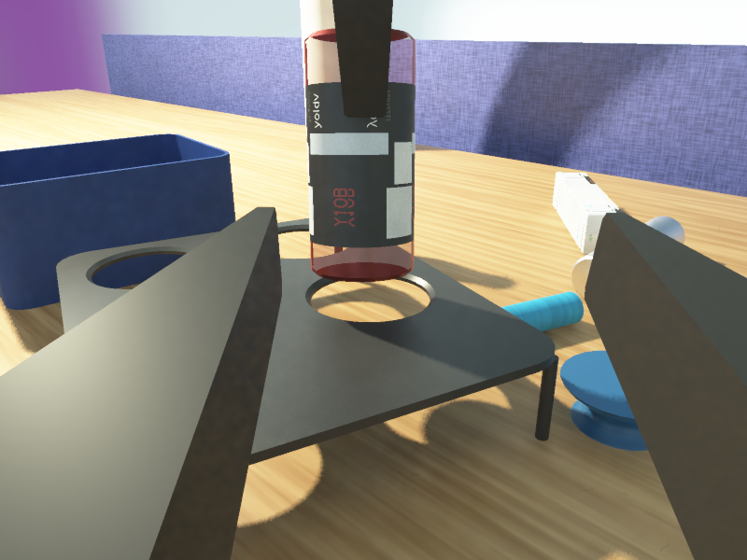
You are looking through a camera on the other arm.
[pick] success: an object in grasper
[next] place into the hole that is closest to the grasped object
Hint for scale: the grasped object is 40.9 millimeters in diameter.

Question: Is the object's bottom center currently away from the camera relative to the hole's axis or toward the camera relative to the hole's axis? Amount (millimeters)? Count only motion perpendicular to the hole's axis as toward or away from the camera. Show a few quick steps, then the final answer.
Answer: Bottom at (362, 271), hole at (370, 293)
Gap along the axis ≈ 12.4 mm
Pushed straight in, it lands at (362, 299)
Its miss has a component of 6.6 px toward the camera
Scale that way ≈ 1.0 px/mm
Offset = 6.6 / 1.0 = 6.6 mm
=> toward, 6.6 mm
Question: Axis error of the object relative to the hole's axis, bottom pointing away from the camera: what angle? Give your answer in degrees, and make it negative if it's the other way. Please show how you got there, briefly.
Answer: If it were straight, the object would be seen about 68° from end-on
It's seen about 78° from end-on
Its top leans 78 - 68 = 10° away from the camera, so its bottom points toward the camera
=> -10
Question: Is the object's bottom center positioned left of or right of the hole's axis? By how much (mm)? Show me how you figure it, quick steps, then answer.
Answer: Bottom at (362, 271), hole at (370, 293)
Gap along the axis ≈ 12.4 mm
Pushed straight in, it lands at (362, 299)
Its miss has a component of 7.4 px left
Scale that way ≈ 2.42 px/mm
Offset = 7.4 / 2.42 = 3.1 mm
=> left, 3.1 mm
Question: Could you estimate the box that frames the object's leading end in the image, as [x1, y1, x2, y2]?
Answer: [316, 262, 408, 282]
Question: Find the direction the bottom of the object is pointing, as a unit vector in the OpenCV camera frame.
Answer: [0.01, 0.97, 0.23]
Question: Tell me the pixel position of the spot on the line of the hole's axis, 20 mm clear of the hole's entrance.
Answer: (369, 247)
